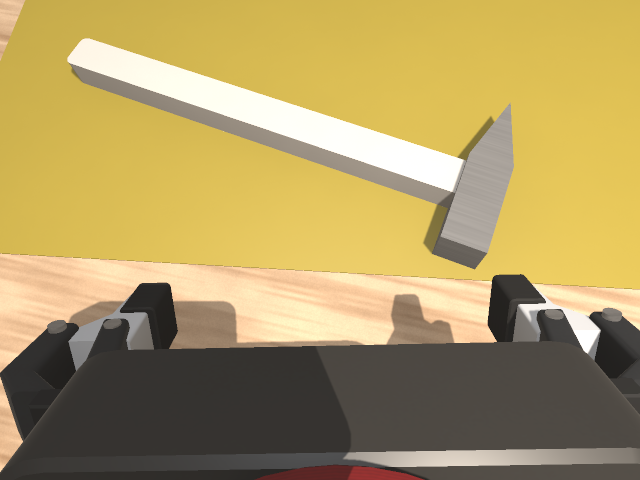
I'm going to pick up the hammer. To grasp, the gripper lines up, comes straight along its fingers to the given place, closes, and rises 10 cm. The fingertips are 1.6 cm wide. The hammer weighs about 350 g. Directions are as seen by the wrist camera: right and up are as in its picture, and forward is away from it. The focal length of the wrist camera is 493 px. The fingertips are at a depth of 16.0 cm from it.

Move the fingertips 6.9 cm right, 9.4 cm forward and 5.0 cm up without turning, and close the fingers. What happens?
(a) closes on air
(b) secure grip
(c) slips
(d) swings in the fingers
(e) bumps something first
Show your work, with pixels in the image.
Open fingertips: (361, 186) and (560, 180)
Their height above the table: 2.0 cm
Way in: clear.
The fingers overlap it by 1.3 cm from their tips.
Width at the pads: 3.3 cm
Once gripped, the pads press on it about 25° from head-on.
Weight: about 350 g
Center of mass: (441, 181)
That's more twist than the pads can resist.
Answer: d

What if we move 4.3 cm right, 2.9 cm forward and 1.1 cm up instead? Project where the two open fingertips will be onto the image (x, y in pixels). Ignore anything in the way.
(308, 268) and (576, 262)

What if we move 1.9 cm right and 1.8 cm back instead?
(222, 316) and (577, 309)

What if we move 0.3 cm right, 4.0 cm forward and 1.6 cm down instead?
(209, 334) and (462, 329)

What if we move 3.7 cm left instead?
(62, 308) and (375, 301)

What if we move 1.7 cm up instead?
(174, 257) and (489, 249)

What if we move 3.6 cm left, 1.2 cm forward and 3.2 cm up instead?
(81, 211) and (373, 203)

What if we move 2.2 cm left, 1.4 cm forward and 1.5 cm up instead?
(124, 261) and (414, 254)
